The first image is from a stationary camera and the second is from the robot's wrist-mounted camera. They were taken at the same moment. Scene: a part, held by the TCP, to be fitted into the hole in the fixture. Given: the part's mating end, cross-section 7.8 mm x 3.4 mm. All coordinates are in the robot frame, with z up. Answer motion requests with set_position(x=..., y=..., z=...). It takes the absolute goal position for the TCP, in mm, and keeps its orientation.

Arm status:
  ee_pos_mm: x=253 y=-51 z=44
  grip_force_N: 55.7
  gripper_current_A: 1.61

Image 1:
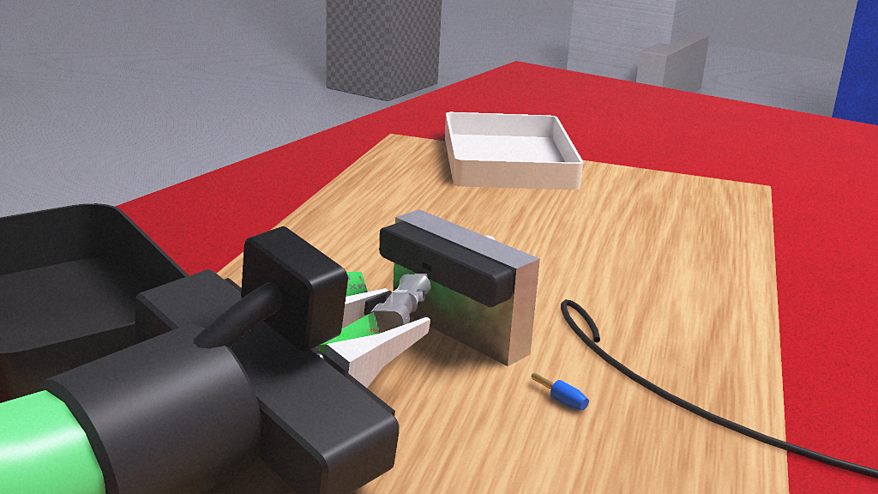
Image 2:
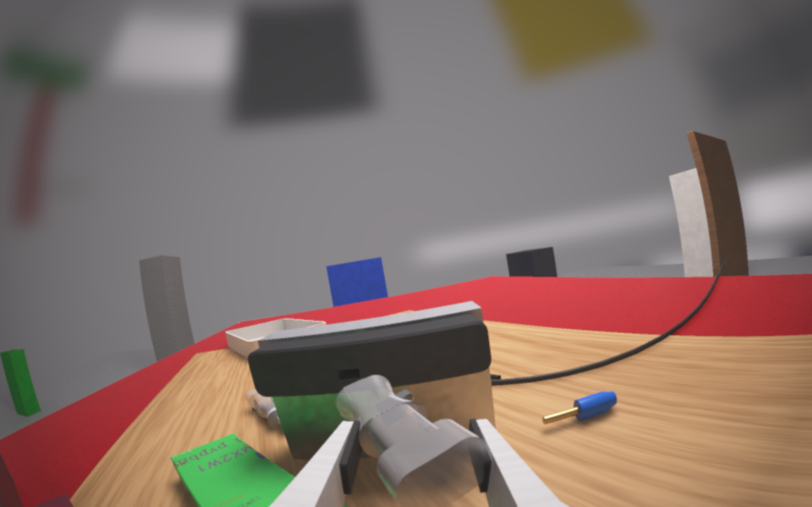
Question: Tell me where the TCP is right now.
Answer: x=253 y=-51 z=44
